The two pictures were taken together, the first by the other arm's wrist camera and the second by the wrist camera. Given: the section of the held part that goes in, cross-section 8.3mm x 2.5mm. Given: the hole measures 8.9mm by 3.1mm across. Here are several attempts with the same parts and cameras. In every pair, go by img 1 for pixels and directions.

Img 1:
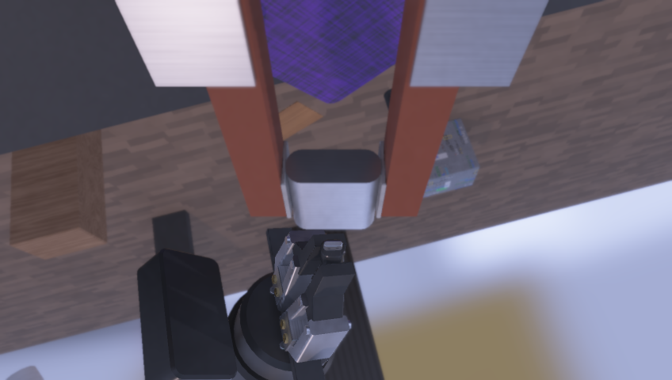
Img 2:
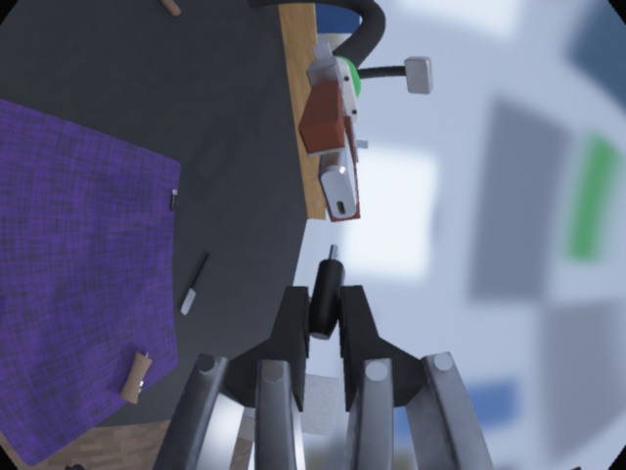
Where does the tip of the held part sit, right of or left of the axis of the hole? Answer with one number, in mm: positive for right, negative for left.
-7.6

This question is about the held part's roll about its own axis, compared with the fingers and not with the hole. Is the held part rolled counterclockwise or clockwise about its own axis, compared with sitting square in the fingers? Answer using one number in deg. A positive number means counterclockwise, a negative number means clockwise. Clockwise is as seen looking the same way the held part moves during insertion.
11.9
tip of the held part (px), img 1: [333, 243]

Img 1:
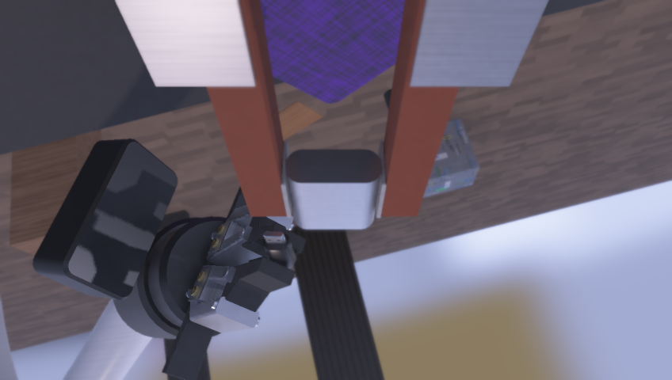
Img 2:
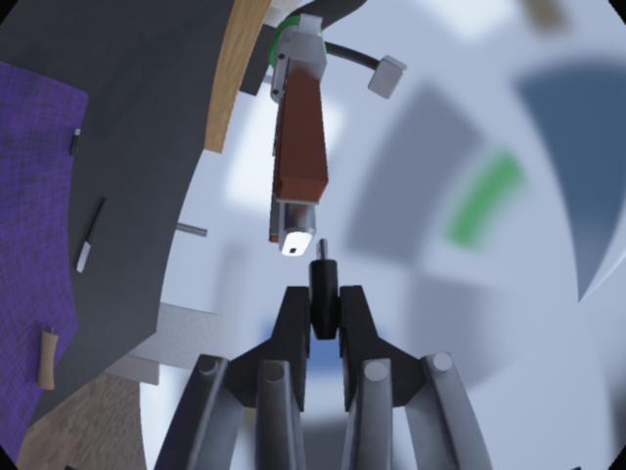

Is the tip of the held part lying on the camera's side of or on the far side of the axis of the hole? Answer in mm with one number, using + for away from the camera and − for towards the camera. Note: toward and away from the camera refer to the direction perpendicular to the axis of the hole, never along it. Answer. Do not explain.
-1.2

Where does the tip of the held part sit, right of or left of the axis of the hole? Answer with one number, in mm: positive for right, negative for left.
-31.8

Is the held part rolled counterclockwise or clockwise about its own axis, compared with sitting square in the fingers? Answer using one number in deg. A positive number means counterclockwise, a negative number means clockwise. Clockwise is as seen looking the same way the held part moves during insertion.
-13.3
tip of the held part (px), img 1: [273, 233]
